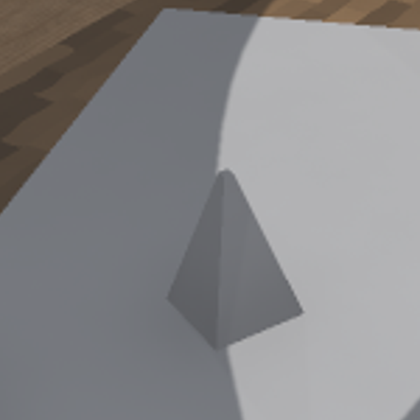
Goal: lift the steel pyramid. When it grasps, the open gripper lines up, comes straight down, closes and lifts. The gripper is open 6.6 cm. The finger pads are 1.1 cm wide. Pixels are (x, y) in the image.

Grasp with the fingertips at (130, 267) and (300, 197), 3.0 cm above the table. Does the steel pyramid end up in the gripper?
Yes
